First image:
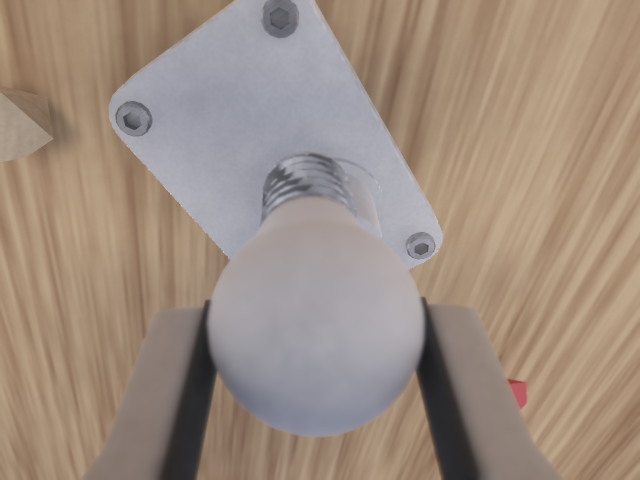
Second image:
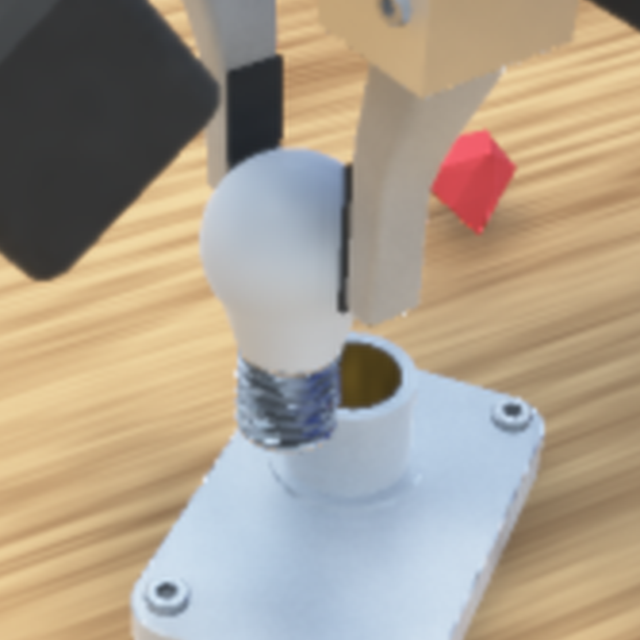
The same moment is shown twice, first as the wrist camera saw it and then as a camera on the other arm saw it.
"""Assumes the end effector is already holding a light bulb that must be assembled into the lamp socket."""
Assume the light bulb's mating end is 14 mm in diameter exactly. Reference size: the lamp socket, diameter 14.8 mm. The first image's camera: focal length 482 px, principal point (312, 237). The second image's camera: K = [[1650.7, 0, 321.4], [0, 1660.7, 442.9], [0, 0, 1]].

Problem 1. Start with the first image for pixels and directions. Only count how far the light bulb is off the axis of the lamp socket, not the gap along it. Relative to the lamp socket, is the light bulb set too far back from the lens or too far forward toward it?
Too far forward toward the lens, 14.4 mm.

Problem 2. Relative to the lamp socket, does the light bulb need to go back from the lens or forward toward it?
Back from the lens, 14.4 mm.

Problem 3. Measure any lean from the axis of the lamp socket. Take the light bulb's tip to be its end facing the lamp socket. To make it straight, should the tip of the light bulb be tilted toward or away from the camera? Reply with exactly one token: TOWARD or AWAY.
AWAY

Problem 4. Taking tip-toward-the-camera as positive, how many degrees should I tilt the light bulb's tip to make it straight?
-2 degrees

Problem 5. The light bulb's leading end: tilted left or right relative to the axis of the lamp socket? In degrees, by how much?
Left, 2°

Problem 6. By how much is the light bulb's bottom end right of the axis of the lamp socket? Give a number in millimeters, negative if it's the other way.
-3.8
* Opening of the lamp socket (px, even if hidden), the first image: (332, 255)
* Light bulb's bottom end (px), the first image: (306, 189)
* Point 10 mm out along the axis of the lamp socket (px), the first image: (334, 292)
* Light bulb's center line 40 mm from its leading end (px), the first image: (322, 411)
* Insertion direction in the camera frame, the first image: [-0.01, -0.56, 0.83]
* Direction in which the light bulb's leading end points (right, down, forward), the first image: [-0.05, -0.59, 0.81]
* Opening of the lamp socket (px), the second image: (351, 374)
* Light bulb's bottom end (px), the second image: (286, 422)
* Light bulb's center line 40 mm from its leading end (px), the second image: (295, 165)
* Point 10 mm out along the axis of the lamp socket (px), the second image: (354, 319)
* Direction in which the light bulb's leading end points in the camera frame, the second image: [-0.04, 0.76, 0.65]
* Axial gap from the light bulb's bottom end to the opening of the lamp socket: 1.4 mm
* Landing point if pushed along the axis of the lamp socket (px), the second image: (286, 430)
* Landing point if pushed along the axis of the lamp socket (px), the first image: (306, 184)

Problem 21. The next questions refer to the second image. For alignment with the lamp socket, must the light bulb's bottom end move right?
Yes

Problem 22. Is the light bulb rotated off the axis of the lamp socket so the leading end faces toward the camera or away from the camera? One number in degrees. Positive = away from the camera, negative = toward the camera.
-3

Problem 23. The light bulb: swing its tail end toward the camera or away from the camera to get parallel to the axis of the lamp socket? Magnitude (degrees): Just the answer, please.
Toward, 3°
